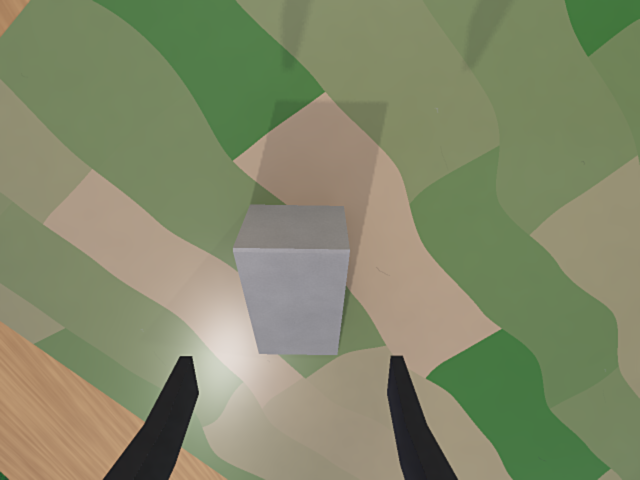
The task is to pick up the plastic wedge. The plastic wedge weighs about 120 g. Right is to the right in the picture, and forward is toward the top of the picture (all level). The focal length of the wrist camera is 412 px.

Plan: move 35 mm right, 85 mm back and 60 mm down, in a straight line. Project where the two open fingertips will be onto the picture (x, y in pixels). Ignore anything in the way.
[304, 406] and [423, 406]

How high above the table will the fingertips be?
34 mm

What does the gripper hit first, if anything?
Nothing

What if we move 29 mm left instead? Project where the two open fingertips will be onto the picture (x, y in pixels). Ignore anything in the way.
[115, 375] and [308, 375]
